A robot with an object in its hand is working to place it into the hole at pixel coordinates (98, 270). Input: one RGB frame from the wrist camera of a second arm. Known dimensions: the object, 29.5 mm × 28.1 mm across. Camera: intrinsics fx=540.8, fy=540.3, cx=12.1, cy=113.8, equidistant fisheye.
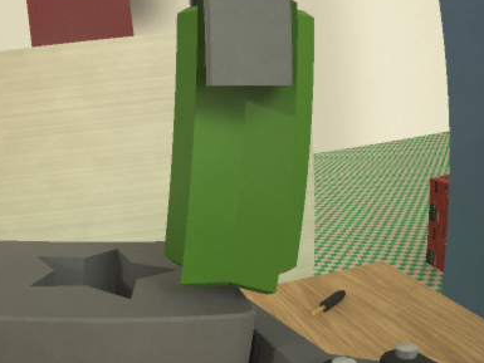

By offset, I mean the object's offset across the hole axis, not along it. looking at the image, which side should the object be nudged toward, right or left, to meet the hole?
left
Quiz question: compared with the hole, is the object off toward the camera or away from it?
Toward it
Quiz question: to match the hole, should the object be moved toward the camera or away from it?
Away from it
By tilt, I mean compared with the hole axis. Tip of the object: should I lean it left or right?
Right.
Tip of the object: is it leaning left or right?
Left.
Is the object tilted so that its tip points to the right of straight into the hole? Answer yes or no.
no
